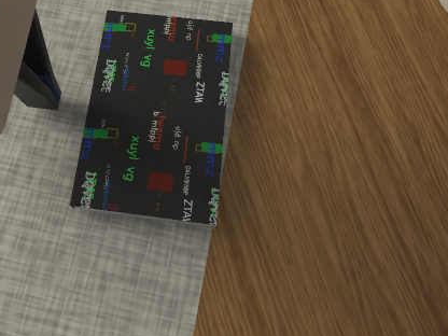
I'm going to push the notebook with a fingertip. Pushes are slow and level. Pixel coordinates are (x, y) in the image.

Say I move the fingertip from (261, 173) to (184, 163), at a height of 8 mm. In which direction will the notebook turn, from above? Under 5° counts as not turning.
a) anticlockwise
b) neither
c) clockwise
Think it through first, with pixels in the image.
In the image, it goes mostly left.
The center of mass is at (156, 110).
The push's line passes below the center of mass.
Pushing left, below the center of mass, turns it clockwise.
Answer: c
